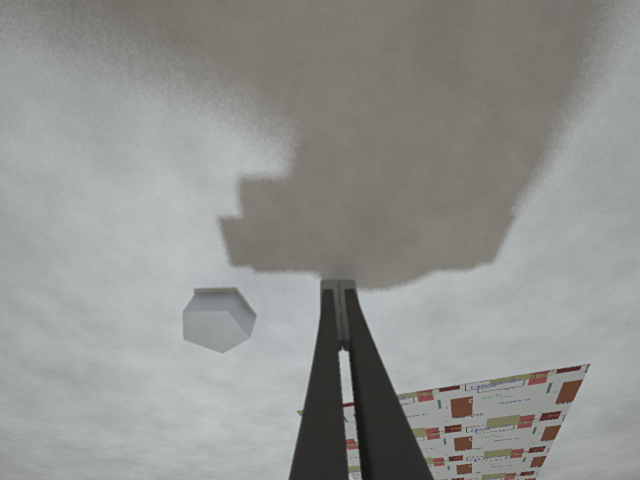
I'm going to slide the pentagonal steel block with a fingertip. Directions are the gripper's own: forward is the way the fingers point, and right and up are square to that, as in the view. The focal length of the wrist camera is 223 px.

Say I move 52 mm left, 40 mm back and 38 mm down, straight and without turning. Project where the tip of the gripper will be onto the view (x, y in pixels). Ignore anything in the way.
(217, 419)

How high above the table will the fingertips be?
44 mm

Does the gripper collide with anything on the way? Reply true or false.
false
